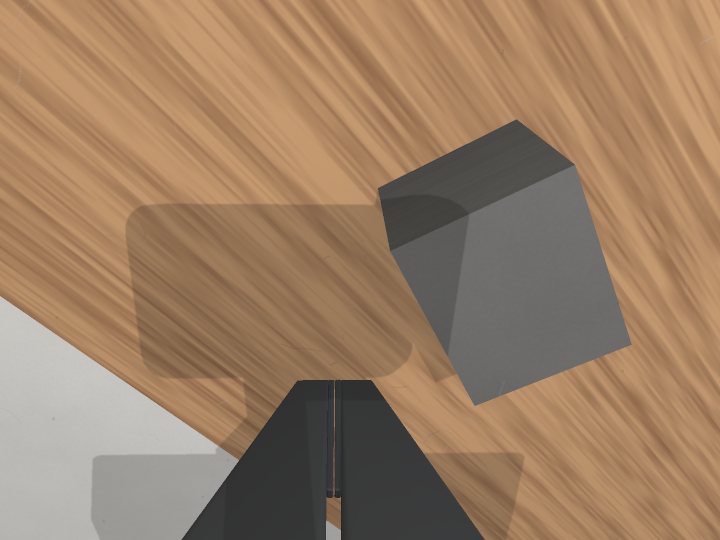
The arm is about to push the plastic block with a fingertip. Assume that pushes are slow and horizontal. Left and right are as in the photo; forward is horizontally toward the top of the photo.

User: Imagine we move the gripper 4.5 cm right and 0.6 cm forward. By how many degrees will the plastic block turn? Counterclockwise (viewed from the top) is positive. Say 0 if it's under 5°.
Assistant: 35

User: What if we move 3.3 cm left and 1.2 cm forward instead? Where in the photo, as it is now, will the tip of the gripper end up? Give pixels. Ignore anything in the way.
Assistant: (197, 350)

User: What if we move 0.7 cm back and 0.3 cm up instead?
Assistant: (335, 413)

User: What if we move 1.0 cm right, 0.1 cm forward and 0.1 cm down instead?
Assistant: (372, 377)

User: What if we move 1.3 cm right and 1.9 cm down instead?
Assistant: (380, 338)
